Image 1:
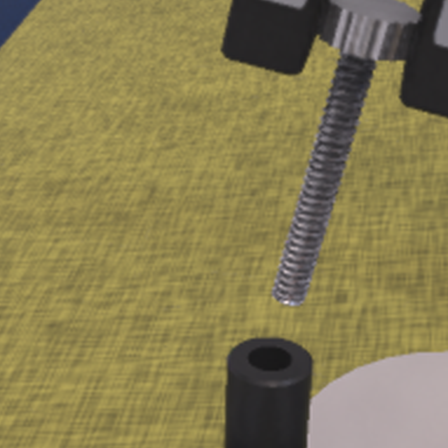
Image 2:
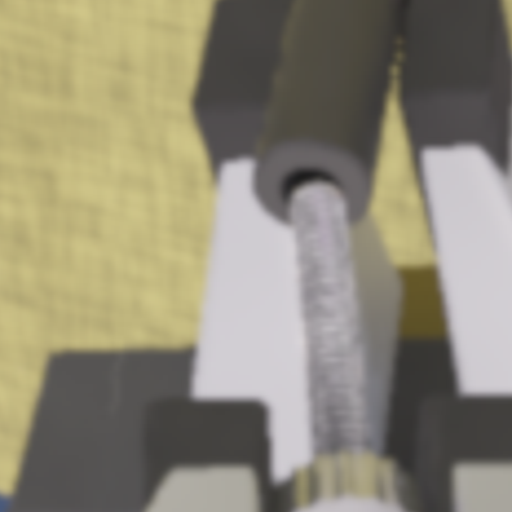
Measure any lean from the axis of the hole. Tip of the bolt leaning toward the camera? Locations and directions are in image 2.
No
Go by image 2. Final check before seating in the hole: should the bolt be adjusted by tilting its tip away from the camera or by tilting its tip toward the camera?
It should be adjusted by tilting its tip 4° toward the camera.
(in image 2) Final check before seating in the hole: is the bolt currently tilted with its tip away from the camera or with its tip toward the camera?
It is tilted with its tip 4° away from the camera.
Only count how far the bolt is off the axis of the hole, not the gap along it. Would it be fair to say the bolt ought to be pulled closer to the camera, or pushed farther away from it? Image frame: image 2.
pushed
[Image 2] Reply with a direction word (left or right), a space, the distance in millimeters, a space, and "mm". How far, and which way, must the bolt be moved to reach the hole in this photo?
left 0.6 mm
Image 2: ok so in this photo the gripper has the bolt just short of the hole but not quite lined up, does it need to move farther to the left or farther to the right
farther to the left
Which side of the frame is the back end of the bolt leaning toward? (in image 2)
Right
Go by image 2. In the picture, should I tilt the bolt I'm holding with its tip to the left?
No
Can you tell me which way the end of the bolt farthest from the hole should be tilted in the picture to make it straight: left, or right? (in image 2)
Left
